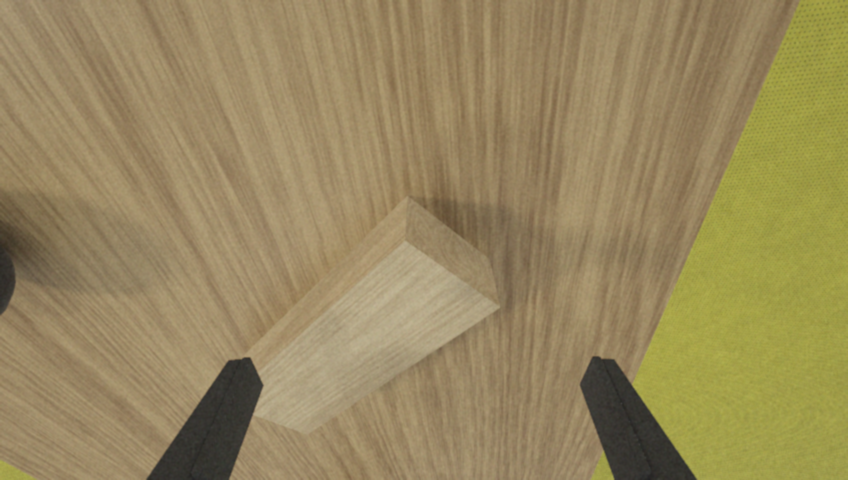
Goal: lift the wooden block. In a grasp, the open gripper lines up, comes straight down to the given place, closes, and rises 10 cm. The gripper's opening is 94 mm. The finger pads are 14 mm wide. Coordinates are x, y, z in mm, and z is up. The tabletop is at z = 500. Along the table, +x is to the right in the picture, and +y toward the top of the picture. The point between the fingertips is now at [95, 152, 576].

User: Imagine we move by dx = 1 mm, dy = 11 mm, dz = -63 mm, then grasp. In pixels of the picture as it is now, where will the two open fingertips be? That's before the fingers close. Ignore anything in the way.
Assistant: [307, 217] and [539, 217]

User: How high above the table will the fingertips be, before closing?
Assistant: 13 mm

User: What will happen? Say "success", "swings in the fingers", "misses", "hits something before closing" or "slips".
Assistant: slips

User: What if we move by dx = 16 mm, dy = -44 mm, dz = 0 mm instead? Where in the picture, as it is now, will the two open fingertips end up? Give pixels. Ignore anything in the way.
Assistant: [335, 441] and [595, 440]

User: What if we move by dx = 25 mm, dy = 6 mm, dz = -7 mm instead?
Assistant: [347, 337] and [668, 336]
